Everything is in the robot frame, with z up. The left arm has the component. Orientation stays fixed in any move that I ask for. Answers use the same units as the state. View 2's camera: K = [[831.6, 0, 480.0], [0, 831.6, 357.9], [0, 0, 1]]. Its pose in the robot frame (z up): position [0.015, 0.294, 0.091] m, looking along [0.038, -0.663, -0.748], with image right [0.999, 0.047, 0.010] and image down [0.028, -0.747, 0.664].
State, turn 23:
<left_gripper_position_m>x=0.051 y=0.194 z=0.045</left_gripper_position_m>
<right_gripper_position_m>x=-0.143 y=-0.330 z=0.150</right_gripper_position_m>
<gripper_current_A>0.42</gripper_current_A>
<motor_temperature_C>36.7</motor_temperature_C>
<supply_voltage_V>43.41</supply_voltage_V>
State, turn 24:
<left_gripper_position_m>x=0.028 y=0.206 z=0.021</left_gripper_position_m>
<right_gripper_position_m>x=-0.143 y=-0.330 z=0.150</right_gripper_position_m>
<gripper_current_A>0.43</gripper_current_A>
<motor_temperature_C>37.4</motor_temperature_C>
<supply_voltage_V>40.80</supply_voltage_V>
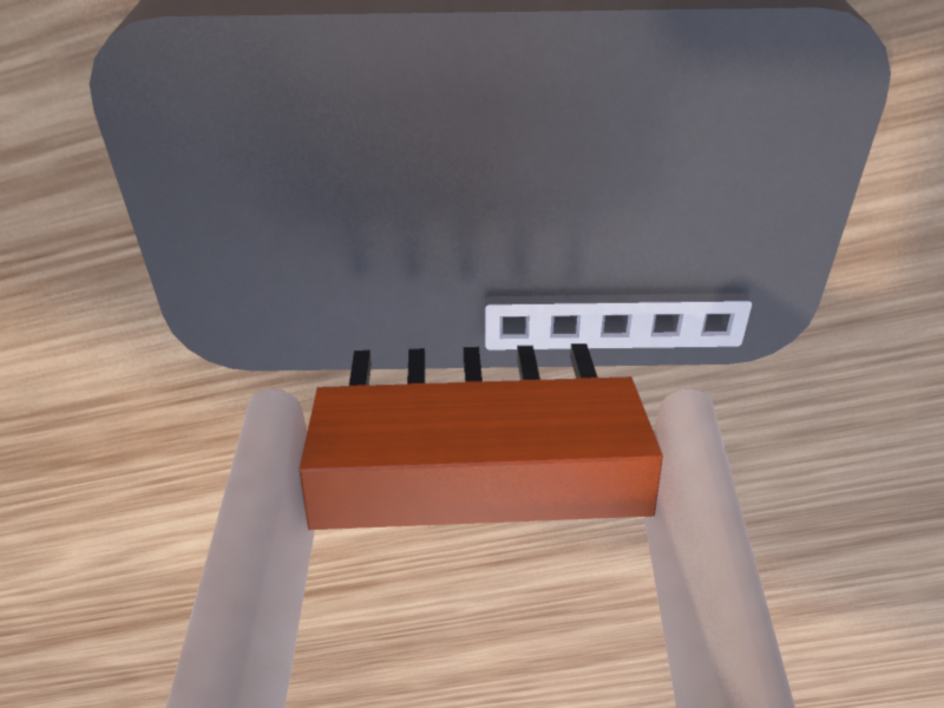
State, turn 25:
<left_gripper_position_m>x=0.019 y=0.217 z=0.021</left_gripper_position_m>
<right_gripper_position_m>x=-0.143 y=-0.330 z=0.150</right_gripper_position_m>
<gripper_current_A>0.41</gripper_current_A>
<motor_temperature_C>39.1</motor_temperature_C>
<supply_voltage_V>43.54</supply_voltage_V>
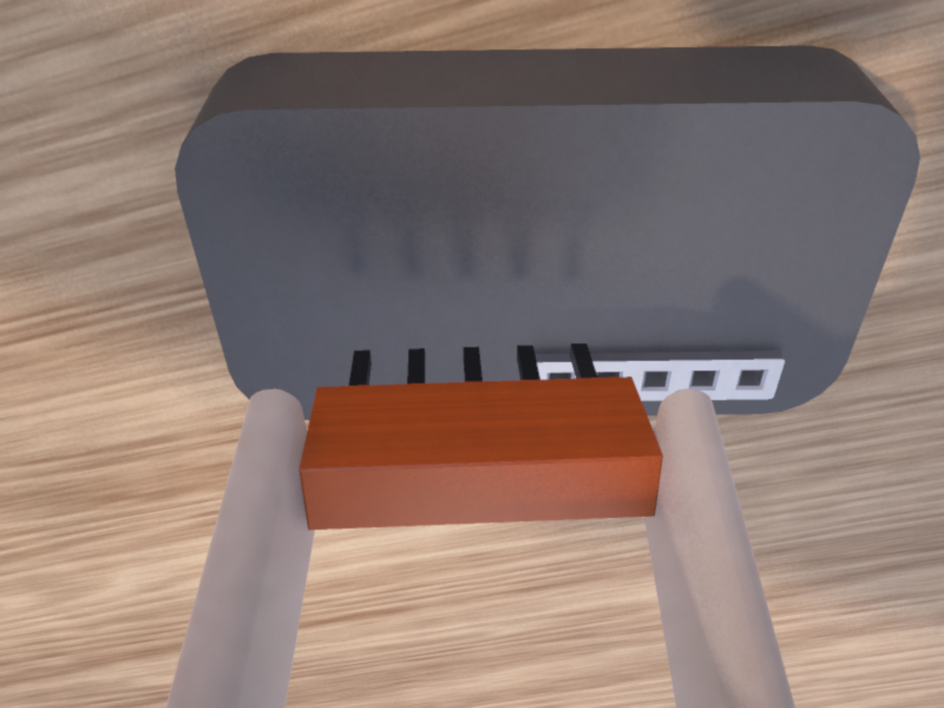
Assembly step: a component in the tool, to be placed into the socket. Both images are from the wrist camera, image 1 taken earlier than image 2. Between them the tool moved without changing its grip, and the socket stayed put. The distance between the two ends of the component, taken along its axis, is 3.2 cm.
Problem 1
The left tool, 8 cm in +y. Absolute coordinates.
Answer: x=0.019 y=0.297 z=0.021
